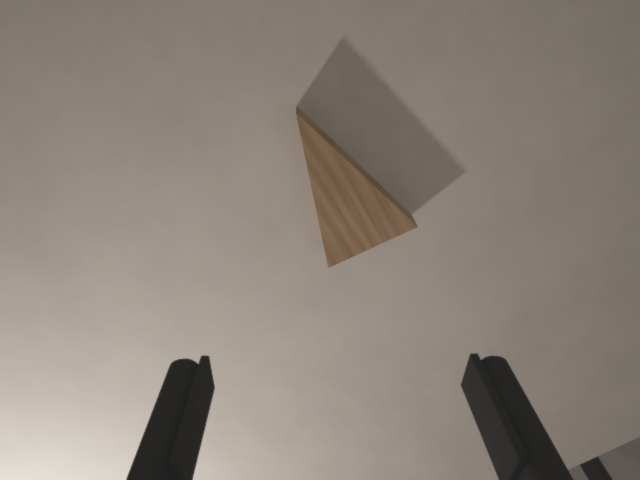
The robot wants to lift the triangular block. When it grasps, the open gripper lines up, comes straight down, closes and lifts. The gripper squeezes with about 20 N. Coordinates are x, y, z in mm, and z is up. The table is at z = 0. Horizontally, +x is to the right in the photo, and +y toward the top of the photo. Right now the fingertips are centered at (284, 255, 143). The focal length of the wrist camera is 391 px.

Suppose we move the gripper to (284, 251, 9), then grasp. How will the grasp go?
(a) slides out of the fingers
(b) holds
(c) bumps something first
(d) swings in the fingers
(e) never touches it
c

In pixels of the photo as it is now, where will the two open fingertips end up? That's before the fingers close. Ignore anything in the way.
(259, 197) and (387, 197)

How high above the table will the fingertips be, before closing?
9 mm

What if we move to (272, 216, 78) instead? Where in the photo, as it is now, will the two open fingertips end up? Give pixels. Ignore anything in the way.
(226, 319) and (381, 318)

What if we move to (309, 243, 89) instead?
(299, 290) and (473, 290)

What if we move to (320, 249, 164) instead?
(334, 446) and (617, 441)

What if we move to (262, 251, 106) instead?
(176, 304) and (375, 303)
